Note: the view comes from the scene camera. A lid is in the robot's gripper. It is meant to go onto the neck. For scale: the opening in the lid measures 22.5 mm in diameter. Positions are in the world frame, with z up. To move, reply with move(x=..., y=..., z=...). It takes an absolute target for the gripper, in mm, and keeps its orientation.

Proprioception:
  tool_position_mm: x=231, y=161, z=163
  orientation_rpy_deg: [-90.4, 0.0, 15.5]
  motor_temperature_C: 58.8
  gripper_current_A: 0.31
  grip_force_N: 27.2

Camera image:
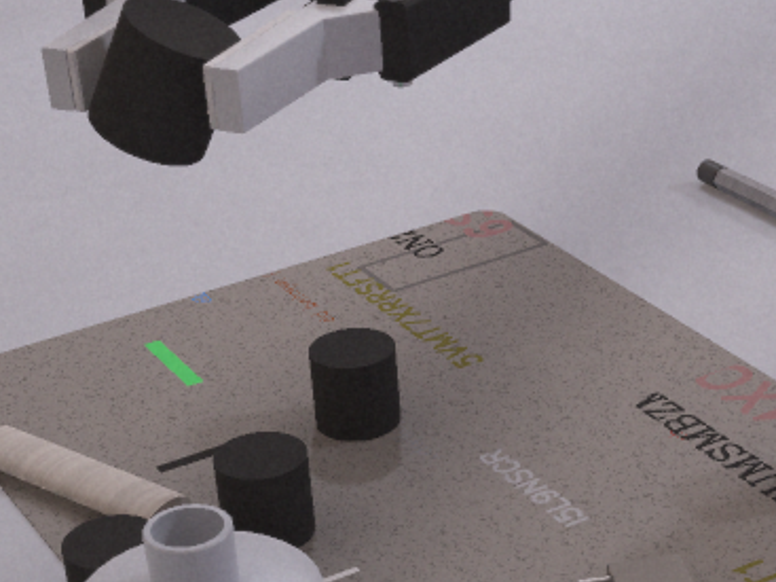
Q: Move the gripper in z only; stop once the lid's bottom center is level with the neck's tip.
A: move(x=231, y=161, z=72)
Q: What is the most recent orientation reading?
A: [-90.4, 0.0, 15.5]
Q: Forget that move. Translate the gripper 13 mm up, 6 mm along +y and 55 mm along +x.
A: move(x=286, y=167, z=176)
